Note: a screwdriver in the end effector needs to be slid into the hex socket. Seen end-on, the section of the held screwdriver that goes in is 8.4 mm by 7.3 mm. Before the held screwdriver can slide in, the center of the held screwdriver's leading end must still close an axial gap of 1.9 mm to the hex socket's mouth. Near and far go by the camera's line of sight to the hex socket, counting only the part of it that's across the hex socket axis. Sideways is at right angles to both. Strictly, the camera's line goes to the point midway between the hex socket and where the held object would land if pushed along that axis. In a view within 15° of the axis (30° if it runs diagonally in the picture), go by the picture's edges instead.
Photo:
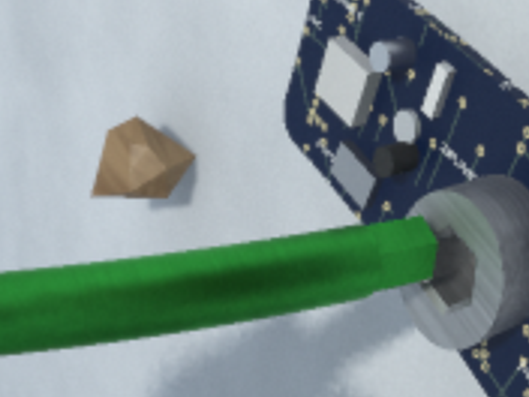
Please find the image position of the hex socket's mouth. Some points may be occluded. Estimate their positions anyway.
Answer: (447, 271)
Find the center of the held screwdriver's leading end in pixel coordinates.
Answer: (419, 249)
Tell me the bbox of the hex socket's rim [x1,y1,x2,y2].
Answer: [424, 234, 471, 307]
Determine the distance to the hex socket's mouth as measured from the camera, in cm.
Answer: 11.3 cm
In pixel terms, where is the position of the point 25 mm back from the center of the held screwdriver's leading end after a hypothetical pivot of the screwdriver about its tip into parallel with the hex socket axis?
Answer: (267, 297)
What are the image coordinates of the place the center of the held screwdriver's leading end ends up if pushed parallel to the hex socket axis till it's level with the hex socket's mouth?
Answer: (429, 246)
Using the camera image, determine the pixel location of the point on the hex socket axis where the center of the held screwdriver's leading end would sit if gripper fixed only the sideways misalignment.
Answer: (437, 275)
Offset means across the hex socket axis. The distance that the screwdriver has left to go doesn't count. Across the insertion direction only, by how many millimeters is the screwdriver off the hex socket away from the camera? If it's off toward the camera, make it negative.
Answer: +2.1 mm
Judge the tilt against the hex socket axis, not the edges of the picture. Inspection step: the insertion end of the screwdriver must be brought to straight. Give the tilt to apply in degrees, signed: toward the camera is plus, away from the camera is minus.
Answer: -4°
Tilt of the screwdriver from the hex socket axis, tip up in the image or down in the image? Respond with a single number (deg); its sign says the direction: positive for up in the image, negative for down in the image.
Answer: -5
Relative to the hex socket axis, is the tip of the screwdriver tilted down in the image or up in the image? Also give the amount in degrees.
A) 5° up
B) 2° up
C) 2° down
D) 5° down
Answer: D
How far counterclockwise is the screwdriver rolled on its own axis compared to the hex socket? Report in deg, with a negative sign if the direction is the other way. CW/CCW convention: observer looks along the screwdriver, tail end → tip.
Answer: -6
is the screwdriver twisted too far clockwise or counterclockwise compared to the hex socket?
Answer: clockwise
